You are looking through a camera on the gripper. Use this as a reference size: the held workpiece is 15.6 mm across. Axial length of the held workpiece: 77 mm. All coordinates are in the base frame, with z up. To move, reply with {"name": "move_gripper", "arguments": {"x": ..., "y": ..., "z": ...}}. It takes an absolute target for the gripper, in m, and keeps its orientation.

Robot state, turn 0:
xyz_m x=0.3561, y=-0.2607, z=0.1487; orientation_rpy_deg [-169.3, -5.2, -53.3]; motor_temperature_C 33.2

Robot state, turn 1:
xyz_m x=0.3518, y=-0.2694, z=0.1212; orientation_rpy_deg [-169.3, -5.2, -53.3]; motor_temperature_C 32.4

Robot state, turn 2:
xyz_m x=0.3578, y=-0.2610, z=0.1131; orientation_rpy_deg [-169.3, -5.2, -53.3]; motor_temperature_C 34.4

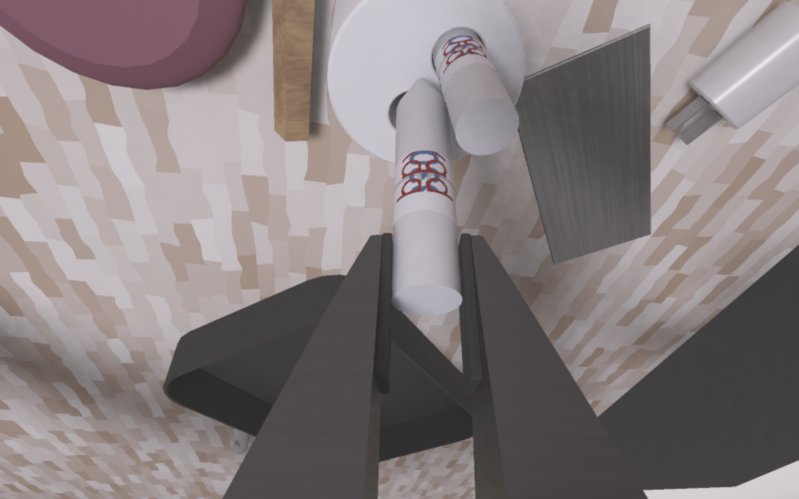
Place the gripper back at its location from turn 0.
{"name": "move_gripper", "arguments": {"x": 0.3561, "y": -0.2607, "z": 0.1487}}
